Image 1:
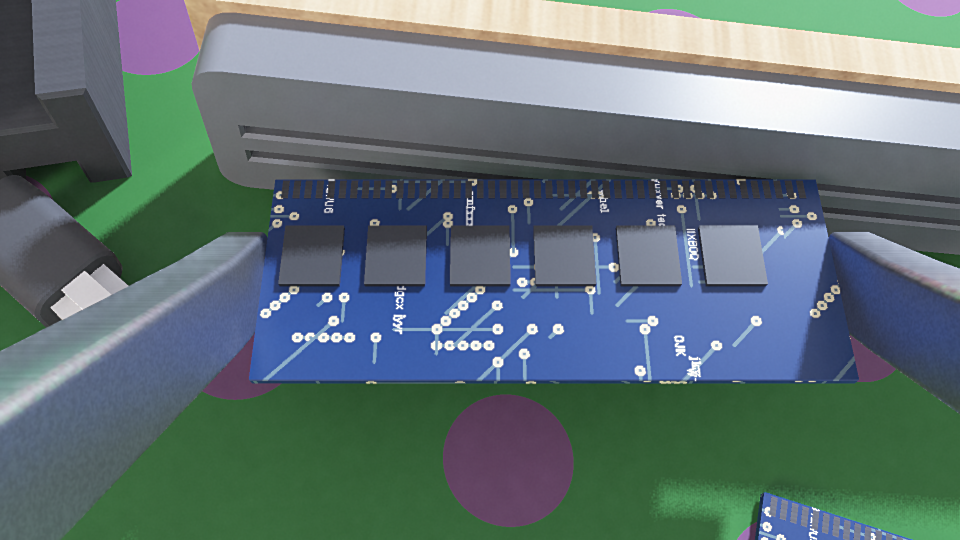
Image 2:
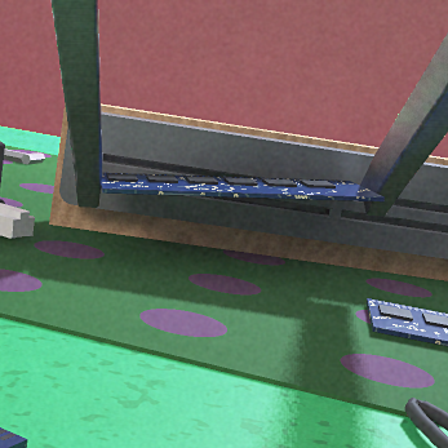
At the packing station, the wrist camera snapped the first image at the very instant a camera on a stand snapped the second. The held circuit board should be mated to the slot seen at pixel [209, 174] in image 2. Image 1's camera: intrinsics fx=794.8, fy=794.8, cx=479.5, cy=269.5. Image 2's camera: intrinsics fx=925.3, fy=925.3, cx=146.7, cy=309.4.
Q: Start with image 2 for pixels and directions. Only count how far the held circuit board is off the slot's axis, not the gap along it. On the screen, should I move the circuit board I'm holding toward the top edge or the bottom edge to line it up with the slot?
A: top
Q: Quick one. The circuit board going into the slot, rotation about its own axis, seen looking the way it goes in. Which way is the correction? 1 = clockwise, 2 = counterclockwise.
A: 1
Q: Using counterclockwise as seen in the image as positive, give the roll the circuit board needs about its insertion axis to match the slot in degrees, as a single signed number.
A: -6
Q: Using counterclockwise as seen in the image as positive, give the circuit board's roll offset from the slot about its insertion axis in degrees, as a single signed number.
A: 6
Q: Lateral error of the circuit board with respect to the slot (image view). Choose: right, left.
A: Right
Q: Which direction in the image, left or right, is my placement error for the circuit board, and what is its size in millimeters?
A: Right, 5.1 mm
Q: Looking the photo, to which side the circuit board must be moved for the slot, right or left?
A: Left
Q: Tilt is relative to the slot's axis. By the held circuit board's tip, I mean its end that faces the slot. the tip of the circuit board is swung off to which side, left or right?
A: left
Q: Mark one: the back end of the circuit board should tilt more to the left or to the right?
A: left
